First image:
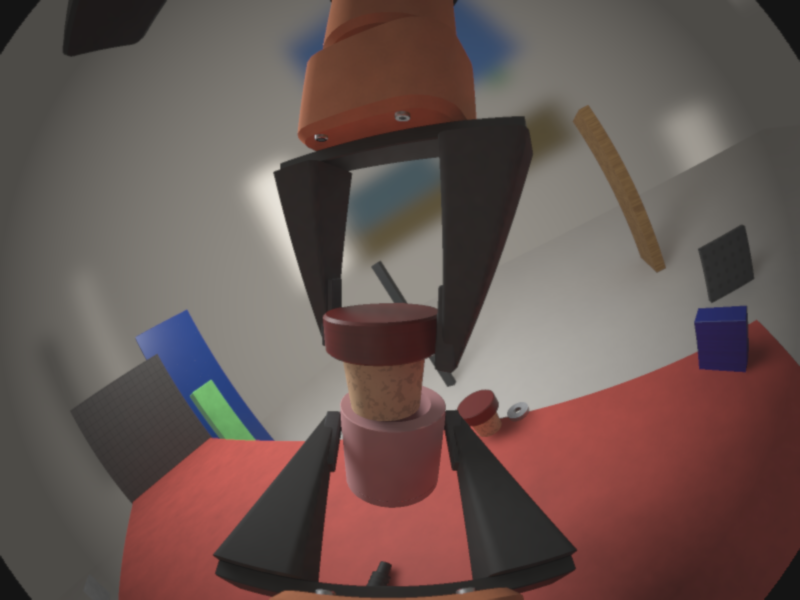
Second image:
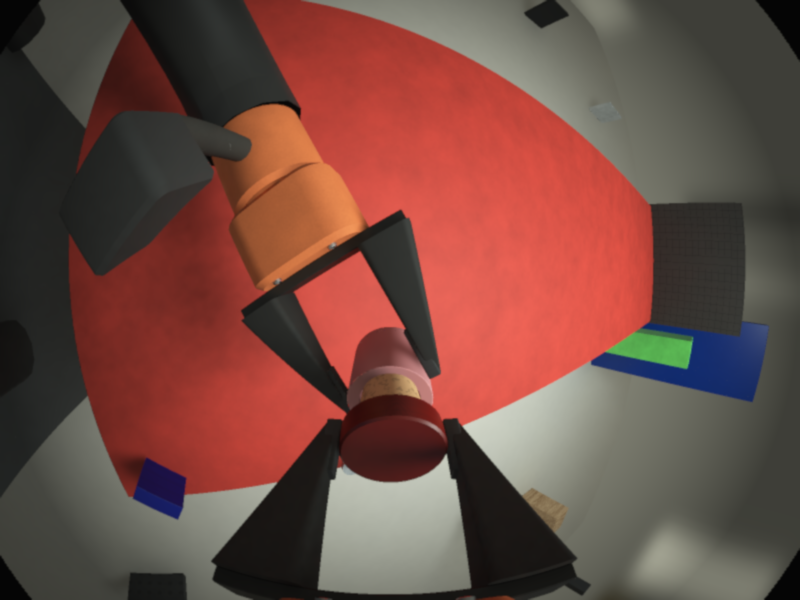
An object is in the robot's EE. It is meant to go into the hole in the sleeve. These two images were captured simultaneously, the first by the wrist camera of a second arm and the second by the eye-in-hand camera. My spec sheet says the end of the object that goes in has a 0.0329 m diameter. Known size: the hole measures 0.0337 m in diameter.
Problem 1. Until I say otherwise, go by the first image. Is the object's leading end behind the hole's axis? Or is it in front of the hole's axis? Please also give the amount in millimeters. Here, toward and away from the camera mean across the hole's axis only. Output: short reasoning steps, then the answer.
The first image: leading end at (385, 403), hole at (393, 402)
The second image: leading end at (389, 395), hole at (390, 401)
Let g be the gap along the axis, d the offset away from the first image's camera, and s the offset to the right in the first image
s ≈ -3.2 mm
In the first image it looks -0.6 mm out along the axis: 0.88 g + 0.48 d + 0.01 s = -0.6
In the second image it looks -0.1 mm across the axis (right is positive): 0.51 d - 0.86 s = -0.1
Solving: g = 2.4 mm, d = -5.6 mm
=> In front, 5.6 mm
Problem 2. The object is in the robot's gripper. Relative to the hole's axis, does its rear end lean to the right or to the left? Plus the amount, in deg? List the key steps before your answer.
Leading end at (385, 403)
30 mm back along its center line: (383, 336)
If it were straight, that would be at (386, 336)
The difference has a component of 2.9 px to the left
At about 2.54 px/mm, that's 2.9 / 2.54 = 1.1 mm
Its rear end leans asin(1.1 / 30) = 2° that way, so its leading end points to the right
=> Left, 2 deg
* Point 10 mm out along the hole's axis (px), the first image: (393, 382)
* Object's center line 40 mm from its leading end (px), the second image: (393, 455)
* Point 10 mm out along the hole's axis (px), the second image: (389, 414)
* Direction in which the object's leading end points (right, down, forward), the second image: [-0.06, -0.38, 0.92]
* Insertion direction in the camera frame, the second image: [-0.02, -0.38, 0.92]
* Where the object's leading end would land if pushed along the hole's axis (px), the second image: (389, 392)
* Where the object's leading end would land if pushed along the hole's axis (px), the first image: (385, 408)
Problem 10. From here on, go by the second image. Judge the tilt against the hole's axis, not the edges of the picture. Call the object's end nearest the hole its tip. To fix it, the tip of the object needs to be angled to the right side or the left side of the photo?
It needs to be angled to the right side.
